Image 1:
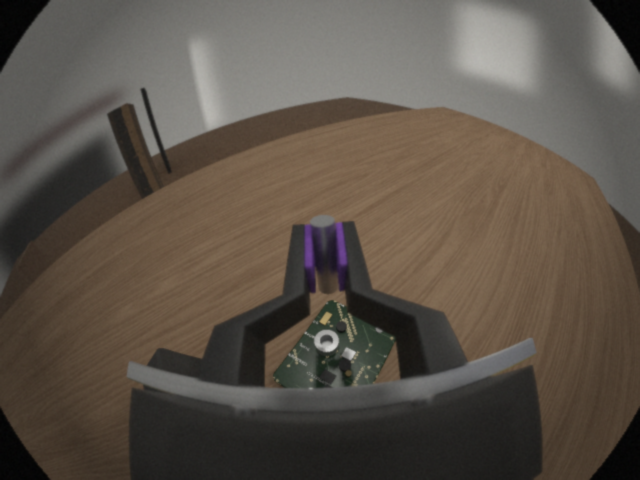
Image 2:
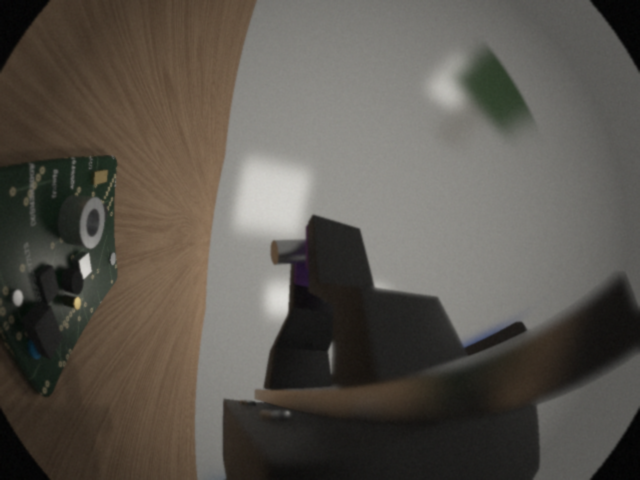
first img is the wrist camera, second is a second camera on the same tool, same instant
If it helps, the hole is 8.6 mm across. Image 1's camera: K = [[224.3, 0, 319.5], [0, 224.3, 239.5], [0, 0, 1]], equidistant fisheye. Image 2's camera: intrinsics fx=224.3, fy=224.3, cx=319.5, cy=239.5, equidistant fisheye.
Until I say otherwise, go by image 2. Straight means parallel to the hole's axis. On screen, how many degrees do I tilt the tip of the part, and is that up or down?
9°, up
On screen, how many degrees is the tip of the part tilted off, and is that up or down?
9°, down
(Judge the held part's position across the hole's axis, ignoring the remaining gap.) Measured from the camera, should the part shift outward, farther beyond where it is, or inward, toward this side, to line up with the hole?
Inward
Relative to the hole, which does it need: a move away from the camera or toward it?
toward
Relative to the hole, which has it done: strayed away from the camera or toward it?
away
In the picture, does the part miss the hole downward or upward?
It misses downward in the picture.
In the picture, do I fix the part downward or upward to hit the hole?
Fix it upward in the picture.
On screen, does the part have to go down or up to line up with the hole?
Up
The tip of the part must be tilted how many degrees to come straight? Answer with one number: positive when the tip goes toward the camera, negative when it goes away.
-5°
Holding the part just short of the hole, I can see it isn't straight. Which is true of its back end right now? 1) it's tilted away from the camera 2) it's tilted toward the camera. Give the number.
1
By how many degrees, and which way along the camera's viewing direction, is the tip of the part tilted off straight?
5° toward the camera
